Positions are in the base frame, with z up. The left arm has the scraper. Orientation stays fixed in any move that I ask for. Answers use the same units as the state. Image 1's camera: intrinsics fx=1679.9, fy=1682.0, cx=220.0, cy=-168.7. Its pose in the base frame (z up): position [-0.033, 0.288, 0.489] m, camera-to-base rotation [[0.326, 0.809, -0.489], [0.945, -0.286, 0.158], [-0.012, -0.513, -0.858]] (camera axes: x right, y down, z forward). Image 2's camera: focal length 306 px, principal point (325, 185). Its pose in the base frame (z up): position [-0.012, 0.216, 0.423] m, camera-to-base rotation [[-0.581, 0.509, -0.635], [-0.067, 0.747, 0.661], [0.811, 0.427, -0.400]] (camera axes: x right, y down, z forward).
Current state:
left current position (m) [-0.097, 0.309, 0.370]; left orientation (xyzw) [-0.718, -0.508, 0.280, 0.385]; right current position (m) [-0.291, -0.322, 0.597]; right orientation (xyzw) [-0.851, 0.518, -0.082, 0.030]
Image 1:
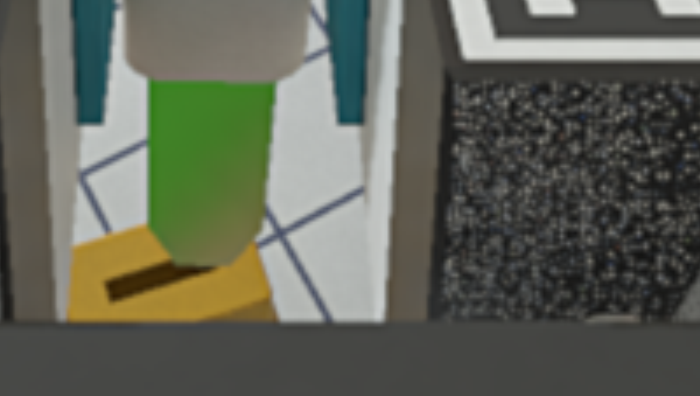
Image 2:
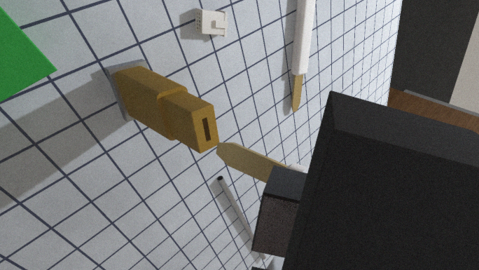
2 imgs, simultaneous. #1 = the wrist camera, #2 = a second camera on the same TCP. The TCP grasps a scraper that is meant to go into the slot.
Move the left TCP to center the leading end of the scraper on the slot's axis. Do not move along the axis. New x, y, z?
[-0.100, 0.305, 0.370]

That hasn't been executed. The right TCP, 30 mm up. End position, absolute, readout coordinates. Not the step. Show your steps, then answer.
Now at [-0.291, -0.322, 0.597]
Move by [0.000, 0.000, 0.030]
x: -0.291 + 0.000 = -0.291
y: -0.322 + 0.000 = -0.322
z: 0.597 + 0.030 = 0.627
=> [-0.291, -0.322, 0.627]
